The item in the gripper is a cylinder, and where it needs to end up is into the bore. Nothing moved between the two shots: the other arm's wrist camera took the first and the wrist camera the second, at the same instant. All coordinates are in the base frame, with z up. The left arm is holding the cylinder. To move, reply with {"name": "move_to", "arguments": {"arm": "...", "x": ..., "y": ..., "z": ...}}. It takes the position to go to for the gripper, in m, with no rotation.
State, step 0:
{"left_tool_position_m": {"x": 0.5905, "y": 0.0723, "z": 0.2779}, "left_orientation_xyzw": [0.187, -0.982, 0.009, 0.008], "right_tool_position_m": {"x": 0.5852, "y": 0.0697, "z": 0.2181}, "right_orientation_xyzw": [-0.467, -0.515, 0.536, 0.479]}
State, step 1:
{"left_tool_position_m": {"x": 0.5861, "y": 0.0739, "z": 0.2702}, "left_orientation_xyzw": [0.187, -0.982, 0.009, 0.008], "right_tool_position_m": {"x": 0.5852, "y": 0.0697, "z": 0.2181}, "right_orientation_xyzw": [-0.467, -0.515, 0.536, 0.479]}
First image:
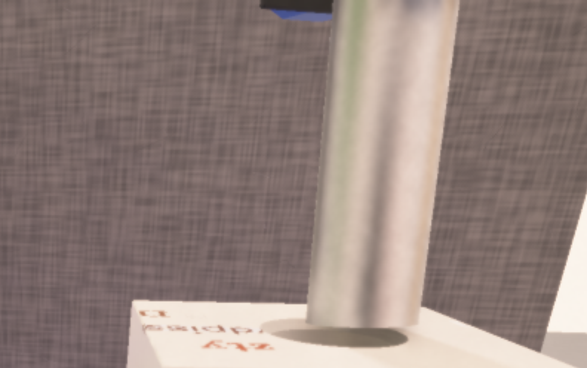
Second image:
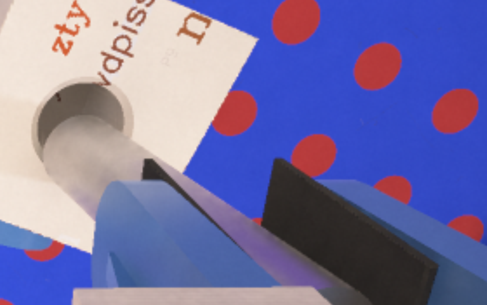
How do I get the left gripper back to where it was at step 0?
{"name": "move_to", "arguments": {"arm": "left", "x": 0.5905, "y": 0.0723, "z": 0.2779}}
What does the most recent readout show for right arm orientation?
[-0.467, -0.515, 0.536, 0.479]
